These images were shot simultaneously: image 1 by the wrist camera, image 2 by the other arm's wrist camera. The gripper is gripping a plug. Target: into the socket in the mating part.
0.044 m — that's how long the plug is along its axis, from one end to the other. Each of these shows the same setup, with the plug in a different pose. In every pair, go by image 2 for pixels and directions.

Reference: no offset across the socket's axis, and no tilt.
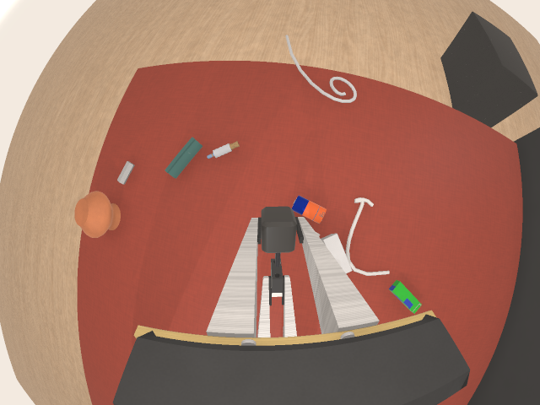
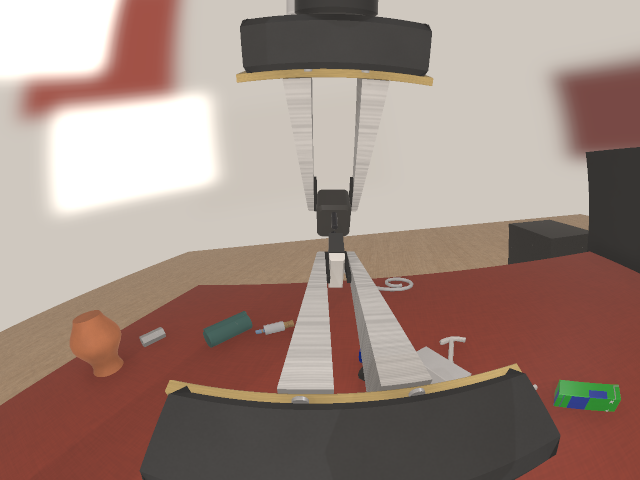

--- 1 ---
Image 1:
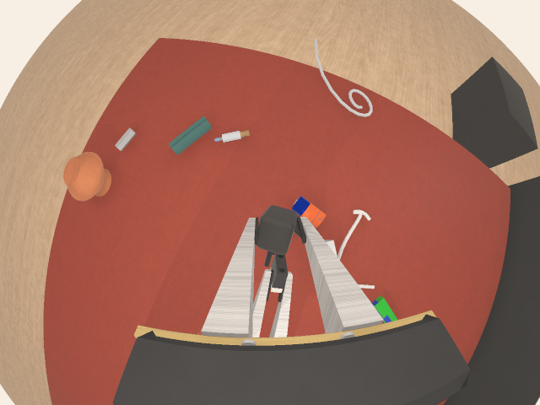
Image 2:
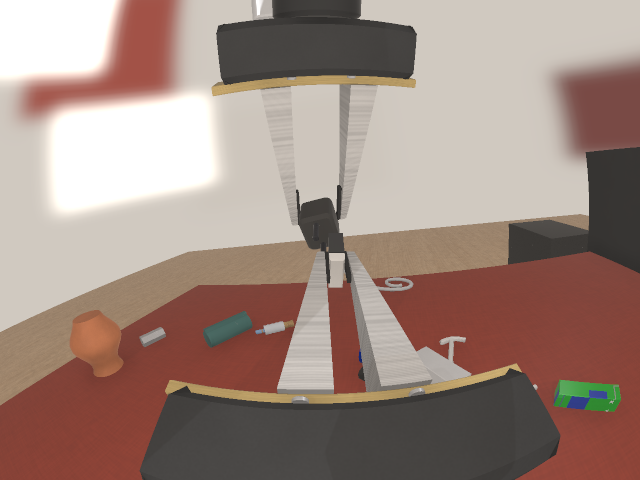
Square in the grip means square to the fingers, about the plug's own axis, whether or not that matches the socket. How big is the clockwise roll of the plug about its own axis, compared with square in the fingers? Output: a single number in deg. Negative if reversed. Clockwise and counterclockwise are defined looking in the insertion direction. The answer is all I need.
+16
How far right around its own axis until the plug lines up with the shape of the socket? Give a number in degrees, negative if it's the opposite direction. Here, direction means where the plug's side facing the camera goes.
+16
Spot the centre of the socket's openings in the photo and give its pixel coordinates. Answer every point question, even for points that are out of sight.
(335, 248)
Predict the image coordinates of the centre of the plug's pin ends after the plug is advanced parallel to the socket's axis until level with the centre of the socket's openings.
(319, 249)
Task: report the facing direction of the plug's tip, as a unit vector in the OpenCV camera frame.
[0.00, 0.64, -0.77]

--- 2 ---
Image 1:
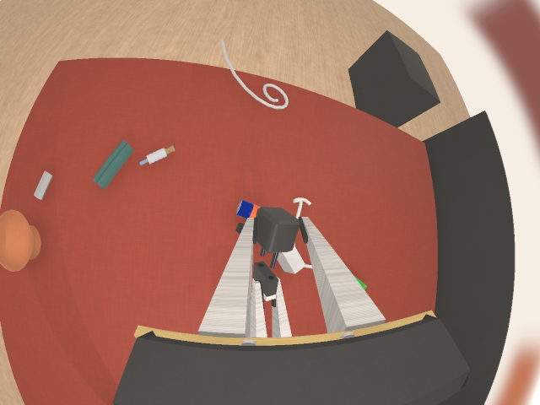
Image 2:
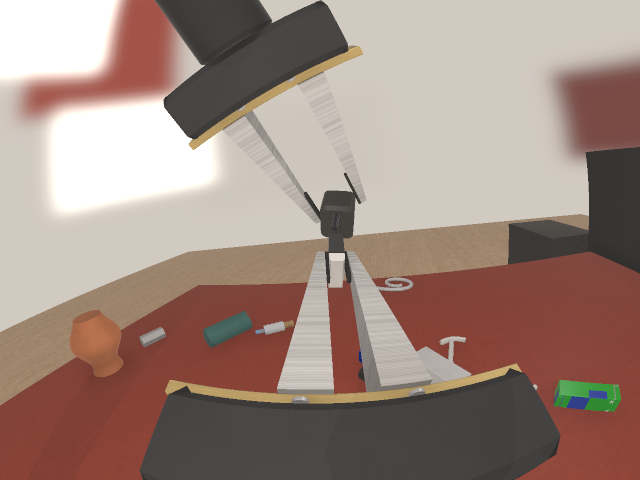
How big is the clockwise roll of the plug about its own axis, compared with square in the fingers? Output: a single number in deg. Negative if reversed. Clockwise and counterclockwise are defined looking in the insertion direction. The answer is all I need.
-26
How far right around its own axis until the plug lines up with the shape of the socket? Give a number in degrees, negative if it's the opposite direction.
+1
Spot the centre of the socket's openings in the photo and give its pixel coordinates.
(335, 248)
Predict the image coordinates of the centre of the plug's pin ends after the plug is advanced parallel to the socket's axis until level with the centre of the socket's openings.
(335, 248)
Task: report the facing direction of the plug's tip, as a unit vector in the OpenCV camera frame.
[-0.15, 0.66, -0.74]
